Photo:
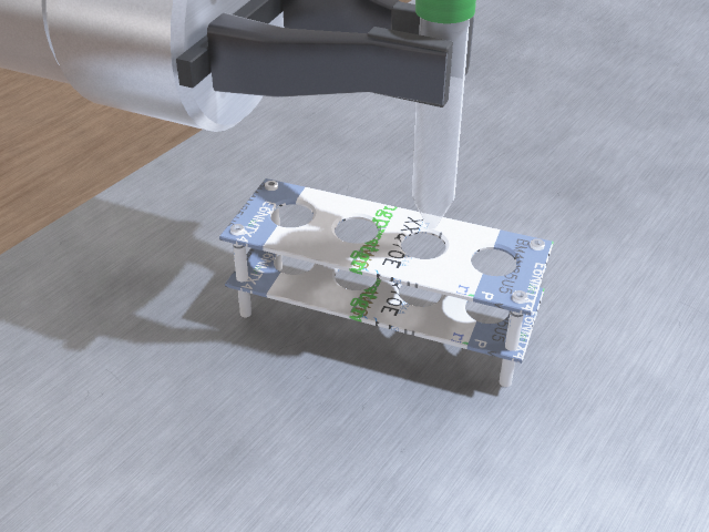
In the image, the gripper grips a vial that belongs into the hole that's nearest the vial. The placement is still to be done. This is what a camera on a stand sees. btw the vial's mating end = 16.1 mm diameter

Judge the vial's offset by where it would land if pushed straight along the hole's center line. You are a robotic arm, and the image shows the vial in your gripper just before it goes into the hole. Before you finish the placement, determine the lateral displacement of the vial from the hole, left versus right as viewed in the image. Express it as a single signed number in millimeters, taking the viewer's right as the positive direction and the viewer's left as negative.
+2.5 mm

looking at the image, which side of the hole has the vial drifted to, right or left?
right

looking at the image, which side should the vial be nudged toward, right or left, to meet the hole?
left
